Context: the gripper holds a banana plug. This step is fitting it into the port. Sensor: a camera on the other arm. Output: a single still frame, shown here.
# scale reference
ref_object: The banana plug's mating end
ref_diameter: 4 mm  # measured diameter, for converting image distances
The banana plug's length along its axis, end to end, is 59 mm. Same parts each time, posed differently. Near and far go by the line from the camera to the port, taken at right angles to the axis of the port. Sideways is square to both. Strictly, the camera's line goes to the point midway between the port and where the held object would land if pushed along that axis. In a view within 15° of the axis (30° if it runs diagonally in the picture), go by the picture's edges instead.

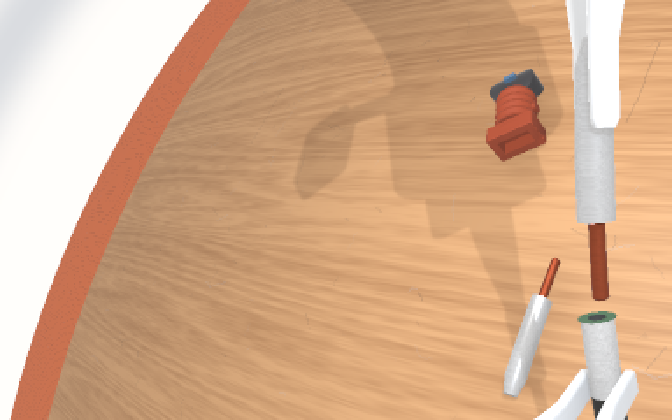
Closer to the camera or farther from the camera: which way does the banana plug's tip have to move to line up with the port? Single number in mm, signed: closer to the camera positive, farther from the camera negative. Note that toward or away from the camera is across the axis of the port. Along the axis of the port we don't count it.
0.8

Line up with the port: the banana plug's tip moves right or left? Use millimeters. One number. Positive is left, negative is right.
1.4

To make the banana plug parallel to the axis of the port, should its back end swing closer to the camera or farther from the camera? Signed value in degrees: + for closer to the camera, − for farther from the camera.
1.8

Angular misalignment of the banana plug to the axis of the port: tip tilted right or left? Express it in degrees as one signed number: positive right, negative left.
-2.4
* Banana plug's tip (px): (600, 299)

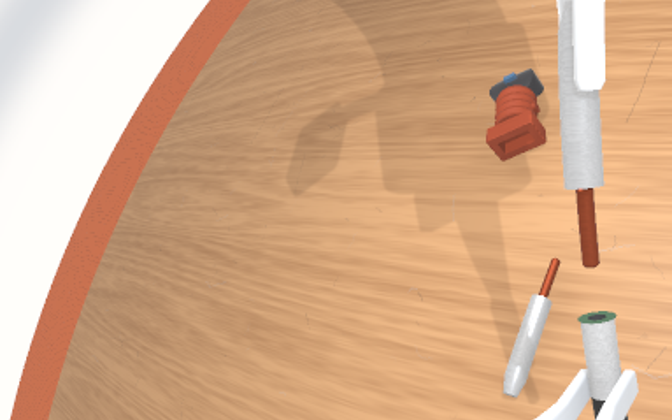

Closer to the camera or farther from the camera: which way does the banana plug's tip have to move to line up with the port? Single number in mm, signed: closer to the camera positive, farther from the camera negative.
0.0

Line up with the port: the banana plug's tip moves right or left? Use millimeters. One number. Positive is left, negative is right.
0.0

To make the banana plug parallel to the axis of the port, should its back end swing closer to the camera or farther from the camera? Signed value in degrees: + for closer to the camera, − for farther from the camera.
0.0

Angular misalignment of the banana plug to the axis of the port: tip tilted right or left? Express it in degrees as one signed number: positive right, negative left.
0.0
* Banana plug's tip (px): (591, 266)

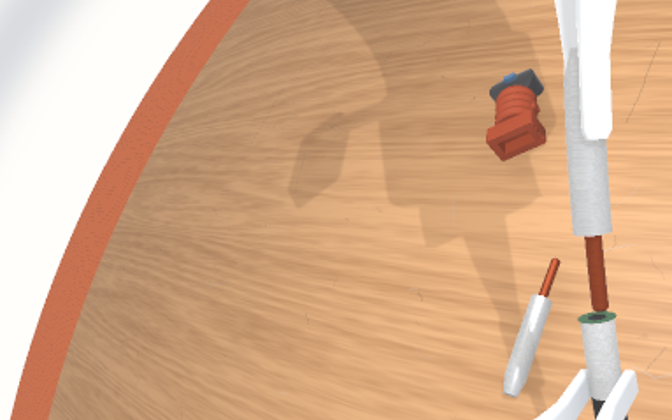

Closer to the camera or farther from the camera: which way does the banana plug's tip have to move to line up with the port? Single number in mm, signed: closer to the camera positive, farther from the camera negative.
0.3

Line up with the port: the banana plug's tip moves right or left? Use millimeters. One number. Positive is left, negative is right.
1.1

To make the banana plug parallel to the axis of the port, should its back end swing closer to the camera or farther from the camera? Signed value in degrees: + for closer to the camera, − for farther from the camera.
0.0

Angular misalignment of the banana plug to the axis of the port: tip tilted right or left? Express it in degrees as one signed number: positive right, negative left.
0.0
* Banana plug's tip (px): (600, 310)

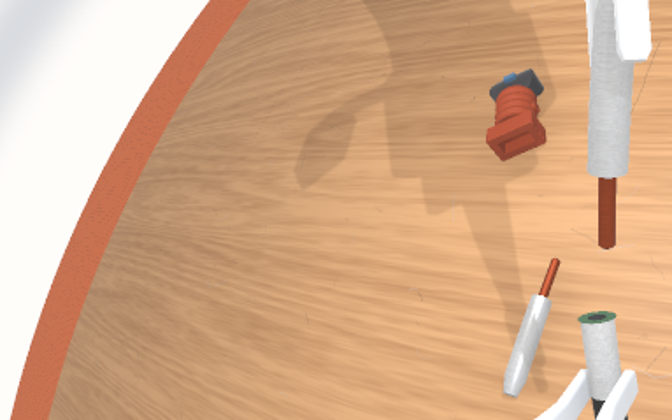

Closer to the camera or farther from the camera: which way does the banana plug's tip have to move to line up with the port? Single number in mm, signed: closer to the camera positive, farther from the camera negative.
0.9

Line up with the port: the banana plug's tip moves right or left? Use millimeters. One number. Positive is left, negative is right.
4.0

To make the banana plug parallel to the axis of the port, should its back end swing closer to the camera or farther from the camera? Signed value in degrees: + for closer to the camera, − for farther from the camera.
-15.3

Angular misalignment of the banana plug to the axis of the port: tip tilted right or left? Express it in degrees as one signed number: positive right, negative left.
-4.5
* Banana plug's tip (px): (606, 246)

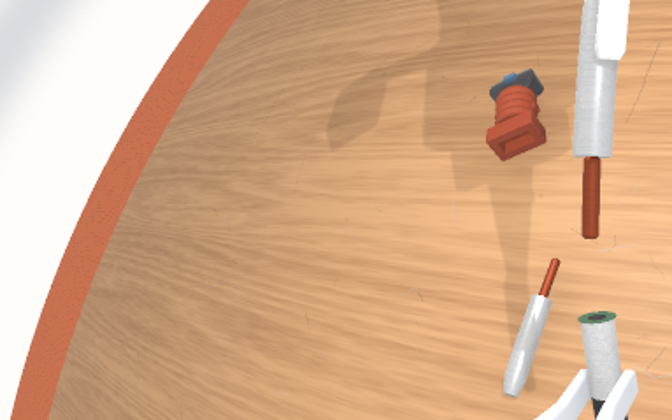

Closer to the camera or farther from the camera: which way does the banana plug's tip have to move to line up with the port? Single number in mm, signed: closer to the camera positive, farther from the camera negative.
-1.0

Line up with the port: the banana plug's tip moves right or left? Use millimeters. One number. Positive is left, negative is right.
0.4

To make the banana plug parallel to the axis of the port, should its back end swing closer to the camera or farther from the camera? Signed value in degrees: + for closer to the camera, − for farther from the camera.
5.8

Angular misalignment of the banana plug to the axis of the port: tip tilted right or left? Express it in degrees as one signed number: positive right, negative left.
-5.9
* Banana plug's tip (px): (590, 238)

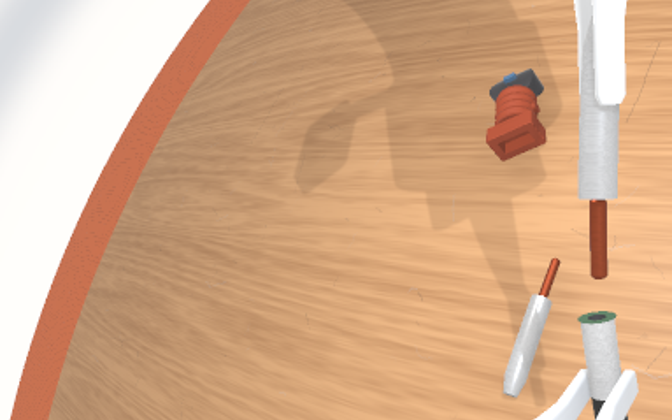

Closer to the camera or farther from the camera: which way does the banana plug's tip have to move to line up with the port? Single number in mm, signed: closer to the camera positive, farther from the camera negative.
0.5

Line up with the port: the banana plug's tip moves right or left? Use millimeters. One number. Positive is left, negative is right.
1.5

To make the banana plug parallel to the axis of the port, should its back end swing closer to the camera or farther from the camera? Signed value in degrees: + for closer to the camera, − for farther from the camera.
3.5

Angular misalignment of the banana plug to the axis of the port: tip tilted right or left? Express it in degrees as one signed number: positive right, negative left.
-4.3
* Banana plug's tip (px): (599, 278)

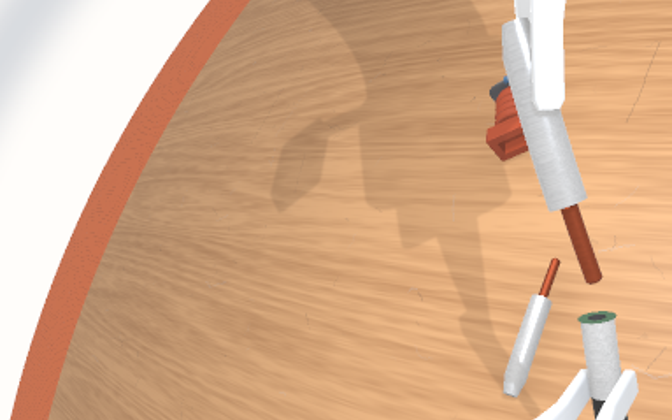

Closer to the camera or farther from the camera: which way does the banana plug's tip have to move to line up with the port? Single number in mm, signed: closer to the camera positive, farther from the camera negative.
-4.3

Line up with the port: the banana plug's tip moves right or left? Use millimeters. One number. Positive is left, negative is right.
0.5

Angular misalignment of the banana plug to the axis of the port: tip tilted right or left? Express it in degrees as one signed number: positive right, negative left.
13.9
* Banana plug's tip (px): (595, 281)

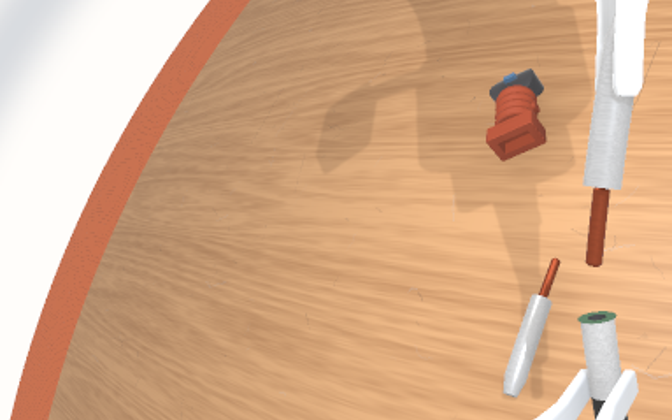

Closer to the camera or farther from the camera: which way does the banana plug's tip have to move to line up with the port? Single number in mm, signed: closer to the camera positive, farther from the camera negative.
2.8

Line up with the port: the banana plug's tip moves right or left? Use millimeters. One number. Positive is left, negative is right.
0.5

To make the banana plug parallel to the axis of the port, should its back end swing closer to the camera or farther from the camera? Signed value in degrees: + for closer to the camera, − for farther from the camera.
3.3

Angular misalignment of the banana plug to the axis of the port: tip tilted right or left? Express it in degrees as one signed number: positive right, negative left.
-11.3
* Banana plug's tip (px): (593, 265)
